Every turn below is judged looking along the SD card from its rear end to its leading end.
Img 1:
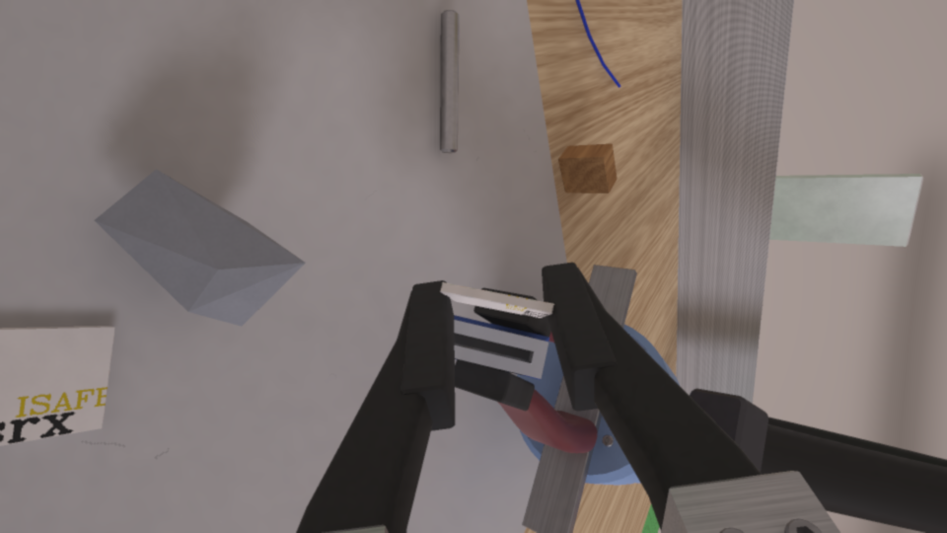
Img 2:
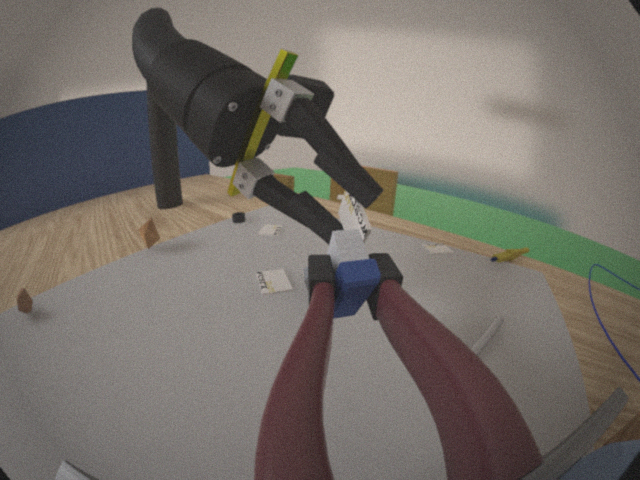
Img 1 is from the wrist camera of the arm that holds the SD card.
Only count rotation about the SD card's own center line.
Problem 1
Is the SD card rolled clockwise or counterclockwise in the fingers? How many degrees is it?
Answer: Clockwise, 18.9°

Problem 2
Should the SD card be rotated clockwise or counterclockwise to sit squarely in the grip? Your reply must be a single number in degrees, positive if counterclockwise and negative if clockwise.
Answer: 18.9

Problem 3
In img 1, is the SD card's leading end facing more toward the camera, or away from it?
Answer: Away
